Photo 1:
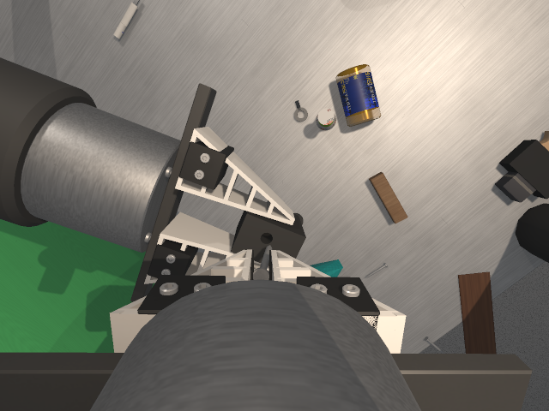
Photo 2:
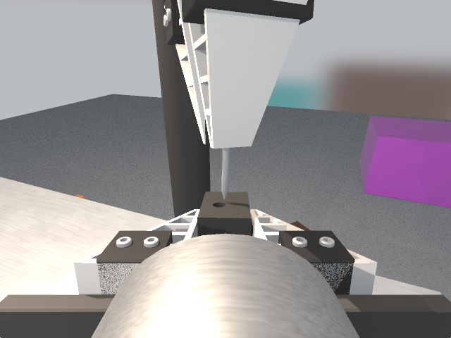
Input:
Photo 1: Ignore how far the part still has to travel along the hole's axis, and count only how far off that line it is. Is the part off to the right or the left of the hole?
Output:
It's off to the right.
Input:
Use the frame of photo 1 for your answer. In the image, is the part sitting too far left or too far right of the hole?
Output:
Right
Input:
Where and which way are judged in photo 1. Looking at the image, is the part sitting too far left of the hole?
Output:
No
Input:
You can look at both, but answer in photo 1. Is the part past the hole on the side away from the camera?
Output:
Yes
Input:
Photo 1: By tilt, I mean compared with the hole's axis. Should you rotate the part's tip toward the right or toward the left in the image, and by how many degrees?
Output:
Toward the left, 7°
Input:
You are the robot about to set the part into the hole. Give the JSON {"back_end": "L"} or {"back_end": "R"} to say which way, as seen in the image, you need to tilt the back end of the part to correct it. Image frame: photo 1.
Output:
{"back_end": "R"}
